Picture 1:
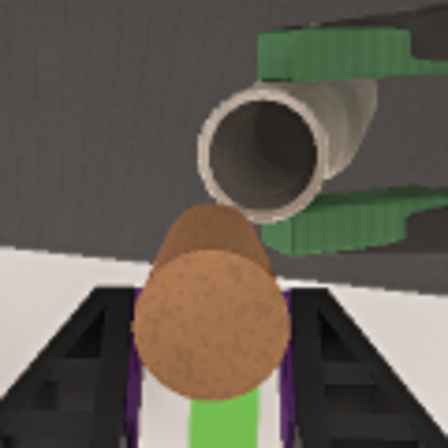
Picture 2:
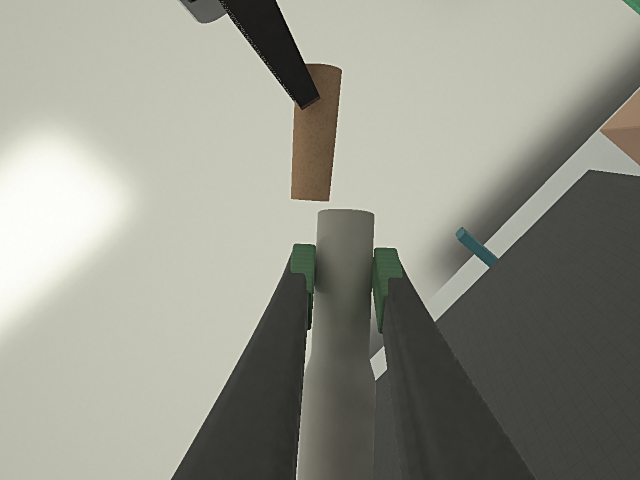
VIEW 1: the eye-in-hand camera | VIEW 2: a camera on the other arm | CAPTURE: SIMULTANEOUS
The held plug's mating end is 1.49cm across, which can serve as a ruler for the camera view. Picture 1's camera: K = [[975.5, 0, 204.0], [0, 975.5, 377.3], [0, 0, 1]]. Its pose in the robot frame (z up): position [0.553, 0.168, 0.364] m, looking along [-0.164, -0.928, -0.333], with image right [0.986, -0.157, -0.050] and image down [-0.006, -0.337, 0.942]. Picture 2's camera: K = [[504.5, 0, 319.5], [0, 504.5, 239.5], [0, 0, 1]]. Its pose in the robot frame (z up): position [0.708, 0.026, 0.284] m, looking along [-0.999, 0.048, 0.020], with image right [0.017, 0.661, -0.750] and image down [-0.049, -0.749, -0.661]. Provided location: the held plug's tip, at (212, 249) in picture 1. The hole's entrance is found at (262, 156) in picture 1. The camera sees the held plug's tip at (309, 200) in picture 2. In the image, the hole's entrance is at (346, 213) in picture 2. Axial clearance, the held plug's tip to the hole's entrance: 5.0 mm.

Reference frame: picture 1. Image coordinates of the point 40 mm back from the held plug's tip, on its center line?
(211, 315)
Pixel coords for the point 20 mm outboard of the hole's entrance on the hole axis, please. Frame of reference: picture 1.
(240, 174)
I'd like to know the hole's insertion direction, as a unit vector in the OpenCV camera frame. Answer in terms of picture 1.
[0.19, -0.33, 0.93]
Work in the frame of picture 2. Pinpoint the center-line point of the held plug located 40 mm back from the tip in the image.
(318, 84)
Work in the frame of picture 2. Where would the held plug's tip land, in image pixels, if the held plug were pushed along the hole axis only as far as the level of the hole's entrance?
(309, 214)
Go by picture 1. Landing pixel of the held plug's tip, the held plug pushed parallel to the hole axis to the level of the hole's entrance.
(218, 242)
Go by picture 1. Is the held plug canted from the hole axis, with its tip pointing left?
Yes
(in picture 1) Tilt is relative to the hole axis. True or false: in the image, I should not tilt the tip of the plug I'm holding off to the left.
True
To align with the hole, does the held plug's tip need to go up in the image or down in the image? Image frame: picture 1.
Up
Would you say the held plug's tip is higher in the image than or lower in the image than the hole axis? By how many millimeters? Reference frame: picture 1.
Lower, 13 mm
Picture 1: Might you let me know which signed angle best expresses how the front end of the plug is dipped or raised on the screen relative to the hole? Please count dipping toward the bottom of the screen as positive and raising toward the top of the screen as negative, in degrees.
+2°
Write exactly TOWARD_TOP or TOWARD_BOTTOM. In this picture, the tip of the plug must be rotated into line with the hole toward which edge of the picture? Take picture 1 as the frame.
TOWARD_TOP
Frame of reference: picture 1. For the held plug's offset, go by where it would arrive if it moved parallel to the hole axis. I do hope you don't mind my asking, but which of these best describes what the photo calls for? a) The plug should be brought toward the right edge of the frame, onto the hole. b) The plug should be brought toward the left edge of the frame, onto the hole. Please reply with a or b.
a
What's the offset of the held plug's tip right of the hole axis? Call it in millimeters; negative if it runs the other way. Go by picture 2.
-13
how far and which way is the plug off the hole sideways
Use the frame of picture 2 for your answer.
13 mm left
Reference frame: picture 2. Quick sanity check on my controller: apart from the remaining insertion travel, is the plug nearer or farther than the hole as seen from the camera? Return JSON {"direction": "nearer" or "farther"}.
{"direction": "farther"}
